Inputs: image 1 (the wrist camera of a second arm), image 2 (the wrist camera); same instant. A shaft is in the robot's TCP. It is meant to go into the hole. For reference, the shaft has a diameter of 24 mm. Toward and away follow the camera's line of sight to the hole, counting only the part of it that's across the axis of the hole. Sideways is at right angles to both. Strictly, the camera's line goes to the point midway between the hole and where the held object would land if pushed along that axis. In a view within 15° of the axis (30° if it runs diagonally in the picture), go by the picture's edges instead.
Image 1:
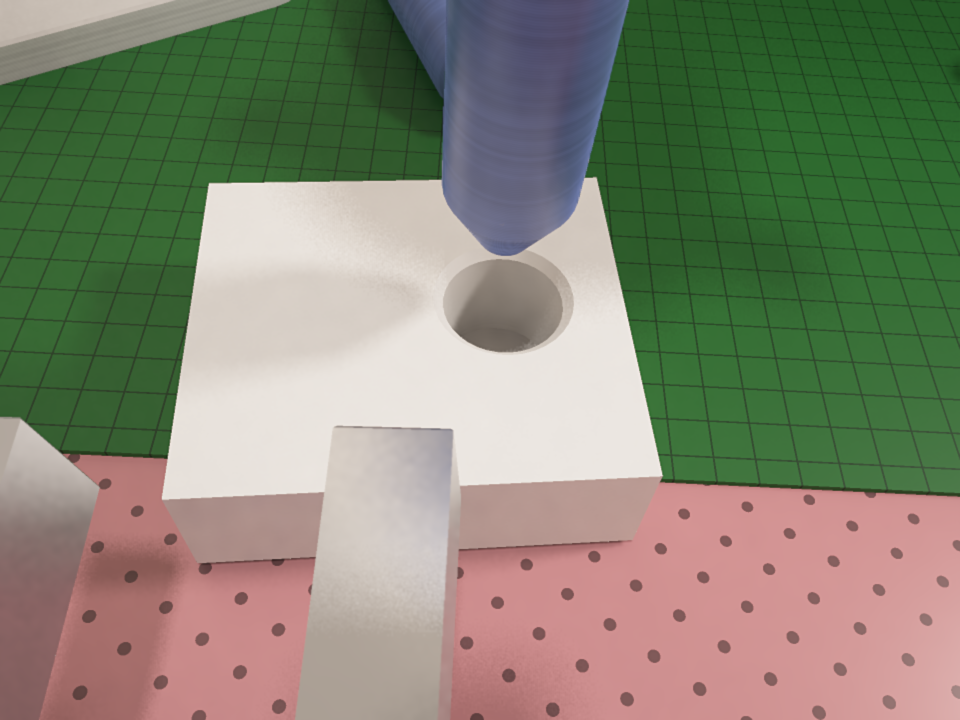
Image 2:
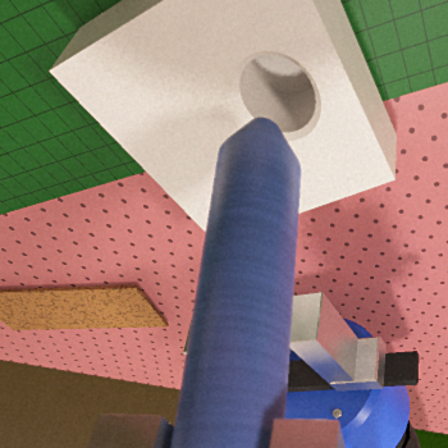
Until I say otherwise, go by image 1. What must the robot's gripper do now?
Tilt the shaft's rear end 8° away from the camera, pivoting on its tip. Shift the shaft 1.2 mm right and 0.6 mm toward the camera. Then guide it straight in.
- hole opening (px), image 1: (503, 297)
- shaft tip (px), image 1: (504, 233)
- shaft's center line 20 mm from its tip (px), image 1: (514, 161)
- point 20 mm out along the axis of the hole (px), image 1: (511, 228)
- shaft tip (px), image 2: (264, 132)
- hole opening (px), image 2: (277, 99)
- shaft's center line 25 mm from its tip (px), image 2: (257, 195)
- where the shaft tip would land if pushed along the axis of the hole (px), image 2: (273, 98)
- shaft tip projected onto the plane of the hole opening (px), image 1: (498, 295)
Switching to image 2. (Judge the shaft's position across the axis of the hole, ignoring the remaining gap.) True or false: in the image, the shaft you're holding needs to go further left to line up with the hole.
False
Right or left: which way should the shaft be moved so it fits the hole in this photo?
right
